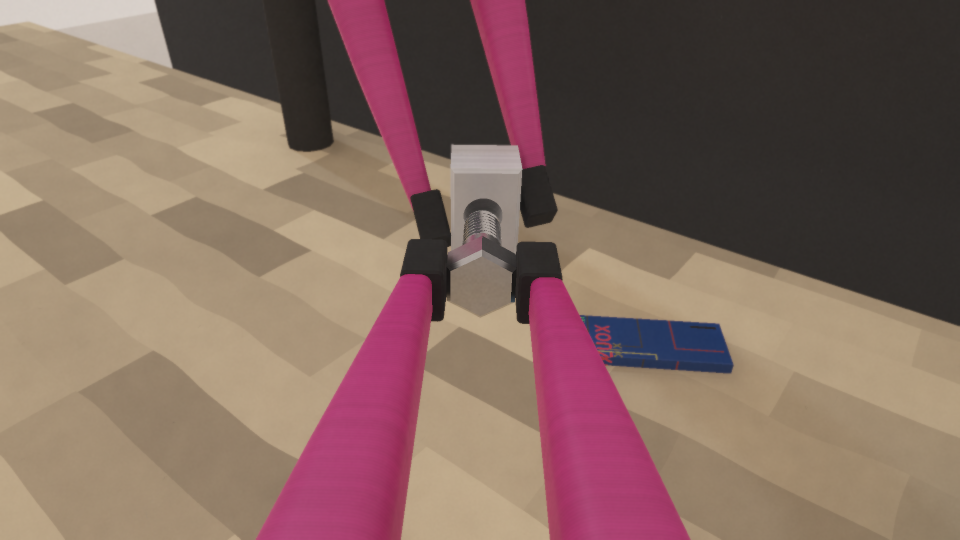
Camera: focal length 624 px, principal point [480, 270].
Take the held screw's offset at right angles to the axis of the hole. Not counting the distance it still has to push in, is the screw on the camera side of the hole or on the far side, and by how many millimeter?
On the camera side, 3 mm.
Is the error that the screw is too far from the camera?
No
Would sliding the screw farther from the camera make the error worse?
No
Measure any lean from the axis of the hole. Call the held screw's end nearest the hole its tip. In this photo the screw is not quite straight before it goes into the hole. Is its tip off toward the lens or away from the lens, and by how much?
Away from the lens, 3°
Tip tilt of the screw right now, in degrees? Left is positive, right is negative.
-2°
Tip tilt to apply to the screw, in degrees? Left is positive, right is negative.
+2°
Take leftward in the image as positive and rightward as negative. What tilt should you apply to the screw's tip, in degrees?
2°
